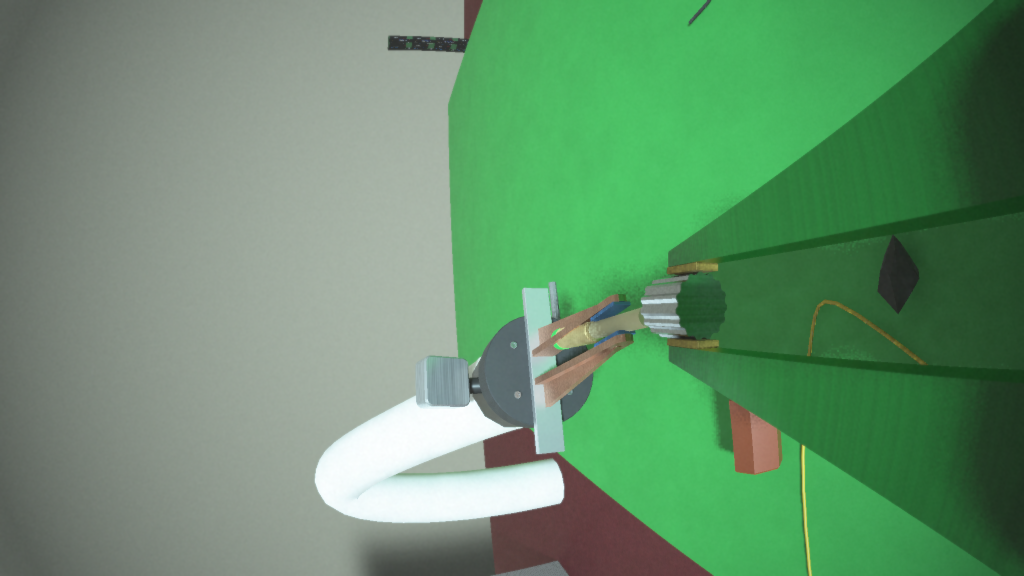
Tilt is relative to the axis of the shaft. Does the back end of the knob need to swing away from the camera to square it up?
Yes
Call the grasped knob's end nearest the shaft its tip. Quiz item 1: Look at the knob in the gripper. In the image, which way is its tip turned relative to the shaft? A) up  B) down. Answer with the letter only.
A
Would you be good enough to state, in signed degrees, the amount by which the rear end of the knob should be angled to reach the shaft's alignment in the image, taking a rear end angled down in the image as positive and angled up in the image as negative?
-8.1°
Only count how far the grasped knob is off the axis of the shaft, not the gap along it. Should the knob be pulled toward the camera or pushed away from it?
pushed
